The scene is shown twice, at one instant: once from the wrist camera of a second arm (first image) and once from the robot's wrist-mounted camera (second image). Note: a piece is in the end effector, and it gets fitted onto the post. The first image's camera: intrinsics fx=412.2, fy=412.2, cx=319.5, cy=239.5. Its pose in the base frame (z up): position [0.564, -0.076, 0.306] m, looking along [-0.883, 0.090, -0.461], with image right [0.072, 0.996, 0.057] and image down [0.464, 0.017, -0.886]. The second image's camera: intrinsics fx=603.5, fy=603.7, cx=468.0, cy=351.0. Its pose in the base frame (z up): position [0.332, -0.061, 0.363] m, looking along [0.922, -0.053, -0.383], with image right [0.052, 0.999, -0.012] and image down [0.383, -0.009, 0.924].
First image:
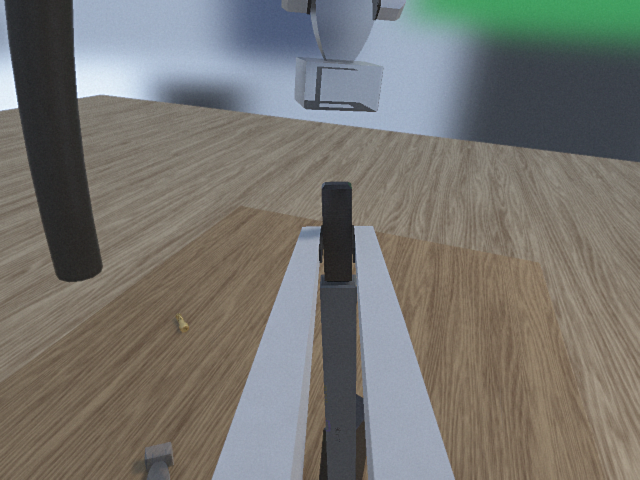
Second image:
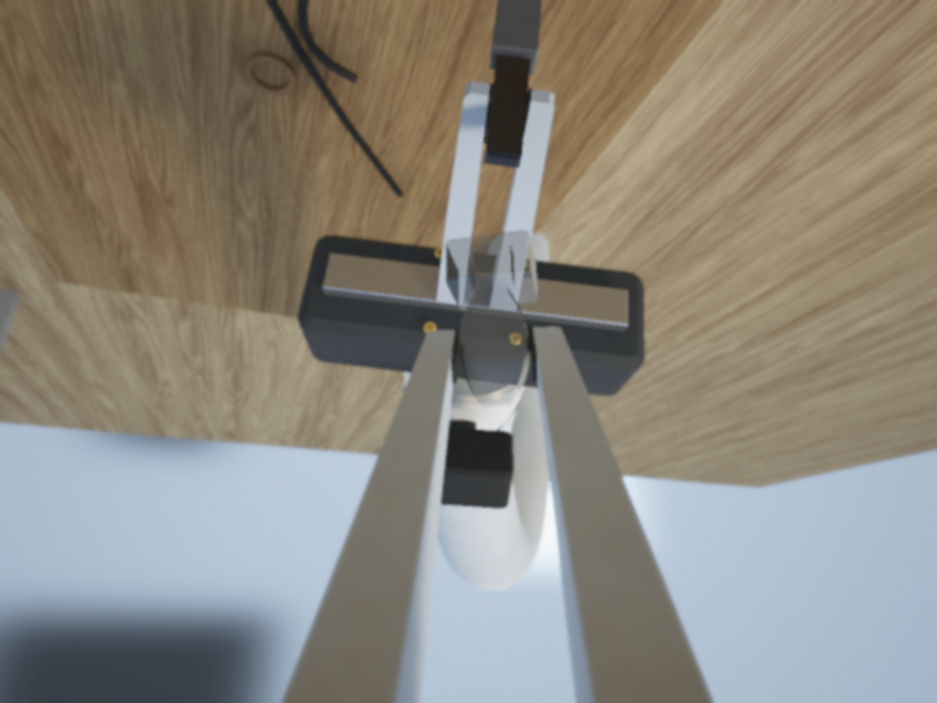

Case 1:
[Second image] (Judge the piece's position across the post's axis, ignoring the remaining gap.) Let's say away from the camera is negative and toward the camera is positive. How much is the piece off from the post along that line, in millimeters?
-4.3 mm
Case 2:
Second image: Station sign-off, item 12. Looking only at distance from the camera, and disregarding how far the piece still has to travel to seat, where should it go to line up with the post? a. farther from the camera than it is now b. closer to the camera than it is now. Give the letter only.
b
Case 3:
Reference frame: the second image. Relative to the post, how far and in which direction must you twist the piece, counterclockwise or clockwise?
Twist it 16.3° clockwise.
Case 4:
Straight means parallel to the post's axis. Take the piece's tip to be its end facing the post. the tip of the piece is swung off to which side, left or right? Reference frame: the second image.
left
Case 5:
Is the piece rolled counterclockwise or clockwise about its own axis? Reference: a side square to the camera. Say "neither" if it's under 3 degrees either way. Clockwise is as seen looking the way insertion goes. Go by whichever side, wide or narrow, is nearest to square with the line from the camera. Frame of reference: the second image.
counterclockwise
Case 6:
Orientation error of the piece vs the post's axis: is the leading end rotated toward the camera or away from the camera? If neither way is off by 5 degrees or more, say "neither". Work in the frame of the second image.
neither
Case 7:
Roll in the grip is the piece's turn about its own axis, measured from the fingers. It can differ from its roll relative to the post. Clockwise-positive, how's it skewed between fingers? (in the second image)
-8.9°
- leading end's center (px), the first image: [334, 105]
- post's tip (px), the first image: [336, 183]
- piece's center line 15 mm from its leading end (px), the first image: [340, 41]
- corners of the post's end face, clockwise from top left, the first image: [325, 181], [348, 181], [348, 184], [324, 184]
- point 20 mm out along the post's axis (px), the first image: [335, 113]
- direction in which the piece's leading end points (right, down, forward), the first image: [-0.08, 0.89, 0.45]
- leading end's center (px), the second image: [491, 251]
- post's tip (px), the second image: [502, 162]
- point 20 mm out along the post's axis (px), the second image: [495, 231]
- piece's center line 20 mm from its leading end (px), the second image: [493, 328]
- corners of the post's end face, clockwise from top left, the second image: [489, 156], [517, 160], [515, 167], [487, 164]
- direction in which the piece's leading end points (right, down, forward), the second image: [-0.01, -0.92, 0.39]
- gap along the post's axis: 22.6 mm
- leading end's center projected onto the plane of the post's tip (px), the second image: [500, 174]
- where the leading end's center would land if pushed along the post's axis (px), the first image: [336, 188]
